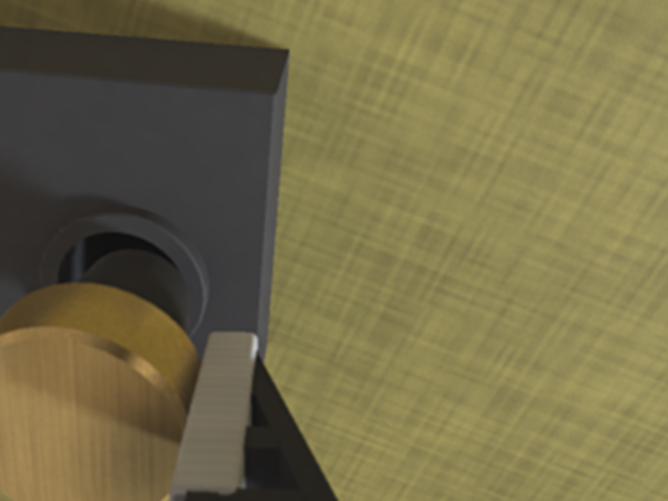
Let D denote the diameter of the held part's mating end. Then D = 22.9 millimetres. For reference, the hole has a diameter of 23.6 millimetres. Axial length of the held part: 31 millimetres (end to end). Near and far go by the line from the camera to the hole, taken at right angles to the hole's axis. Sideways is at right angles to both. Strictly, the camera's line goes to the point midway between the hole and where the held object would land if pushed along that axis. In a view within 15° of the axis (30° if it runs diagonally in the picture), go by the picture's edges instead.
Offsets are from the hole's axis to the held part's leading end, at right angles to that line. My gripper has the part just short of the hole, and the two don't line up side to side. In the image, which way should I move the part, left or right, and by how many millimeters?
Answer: Left, 3.1 mm

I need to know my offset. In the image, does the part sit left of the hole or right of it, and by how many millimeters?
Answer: Right of it, 3.1 mm

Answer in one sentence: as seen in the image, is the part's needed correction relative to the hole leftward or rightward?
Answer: Its needed correction is leftward.

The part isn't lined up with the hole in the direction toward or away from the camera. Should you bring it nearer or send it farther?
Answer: Farther

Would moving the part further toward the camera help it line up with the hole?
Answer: No

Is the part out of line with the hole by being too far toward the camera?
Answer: Yes
